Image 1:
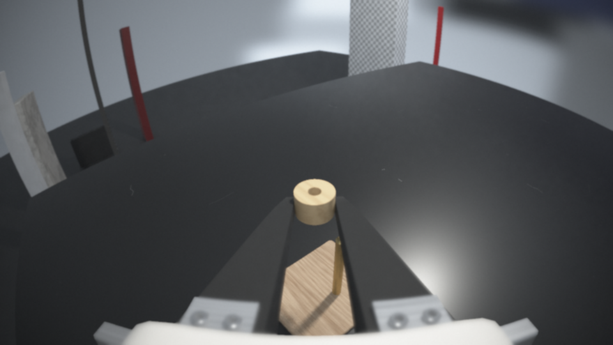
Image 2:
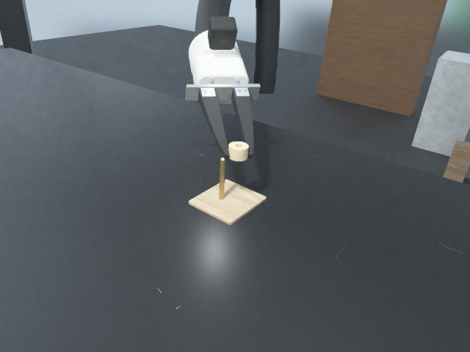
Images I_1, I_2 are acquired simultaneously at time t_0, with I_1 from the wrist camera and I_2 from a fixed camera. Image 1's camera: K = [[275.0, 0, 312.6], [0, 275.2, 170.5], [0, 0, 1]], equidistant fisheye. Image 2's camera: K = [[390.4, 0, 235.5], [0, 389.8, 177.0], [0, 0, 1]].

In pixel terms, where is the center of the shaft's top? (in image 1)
(341, 239)
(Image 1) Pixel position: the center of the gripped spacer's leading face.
(314, 211)
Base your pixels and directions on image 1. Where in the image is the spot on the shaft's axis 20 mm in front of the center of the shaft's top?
(343, 212)
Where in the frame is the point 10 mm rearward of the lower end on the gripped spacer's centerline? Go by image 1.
(314, 198)
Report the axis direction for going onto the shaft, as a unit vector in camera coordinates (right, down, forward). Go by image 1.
[0.01, 0.83, 0.55]
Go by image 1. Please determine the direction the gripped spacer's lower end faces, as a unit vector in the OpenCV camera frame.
[0.01, 0.83, 0.55]
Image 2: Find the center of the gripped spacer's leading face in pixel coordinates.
(237, 157)
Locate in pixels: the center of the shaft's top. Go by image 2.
(223, 158)
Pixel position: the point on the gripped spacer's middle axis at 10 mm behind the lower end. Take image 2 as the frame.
(238, 149)
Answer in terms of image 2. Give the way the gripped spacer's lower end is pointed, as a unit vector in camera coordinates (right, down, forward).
[-0.06, 0.87, 0.49]
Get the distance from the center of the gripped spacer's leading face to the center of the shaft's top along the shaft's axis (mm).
8.5
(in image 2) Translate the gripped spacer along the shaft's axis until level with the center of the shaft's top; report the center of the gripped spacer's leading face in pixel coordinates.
(237, 163)
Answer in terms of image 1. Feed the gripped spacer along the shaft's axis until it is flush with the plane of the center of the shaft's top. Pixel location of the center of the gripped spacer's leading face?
(315, 222)
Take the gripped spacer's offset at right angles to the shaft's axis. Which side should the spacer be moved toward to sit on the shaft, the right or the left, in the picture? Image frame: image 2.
left
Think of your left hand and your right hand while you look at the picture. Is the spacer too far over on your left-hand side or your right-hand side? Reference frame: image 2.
It's too far over on the right-hand side.
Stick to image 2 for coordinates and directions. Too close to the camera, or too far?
Too close.
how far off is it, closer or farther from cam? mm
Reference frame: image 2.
closer, 10.5 mm
